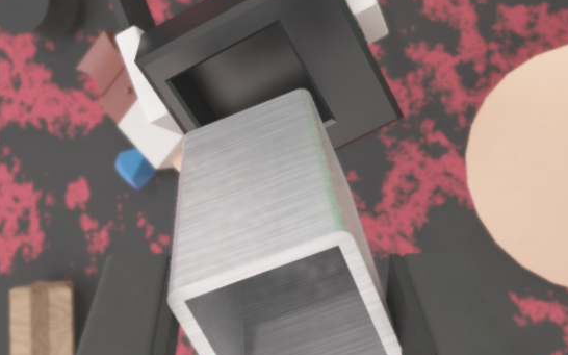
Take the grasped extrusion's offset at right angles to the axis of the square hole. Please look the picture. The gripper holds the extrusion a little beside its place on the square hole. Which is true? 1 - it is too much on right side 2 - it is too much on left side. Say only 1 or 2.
1

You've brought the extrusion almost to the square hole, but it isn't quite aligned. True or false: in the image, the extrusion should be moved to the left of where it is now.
True

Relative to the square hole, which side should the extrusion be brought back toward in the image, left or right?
Left

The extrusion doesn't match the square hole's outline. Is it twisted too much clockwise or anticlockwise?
clockwise

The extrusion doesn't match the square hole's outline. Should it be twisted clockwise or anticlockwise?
anticlockwise

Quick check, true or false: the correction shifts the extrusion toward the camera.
True

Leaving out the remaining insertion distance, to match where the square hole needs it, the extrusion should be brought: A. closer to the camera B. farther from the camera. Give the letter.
A

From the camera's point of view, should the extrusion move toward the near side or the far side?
Toward the near side.

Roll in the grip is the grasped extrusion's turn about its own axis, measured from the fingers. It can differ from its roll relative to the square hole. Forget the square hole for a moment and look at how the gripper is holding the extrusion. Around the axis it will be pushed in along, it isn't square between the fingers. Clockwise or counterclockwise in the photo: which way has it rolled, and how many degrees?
counterclockwise, 23 degrees

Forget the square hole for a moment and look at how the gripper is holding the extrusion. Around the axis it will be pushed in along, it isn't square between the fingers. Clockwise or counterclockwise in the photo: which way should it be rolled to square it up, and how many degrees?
clockwise, 23 degrees
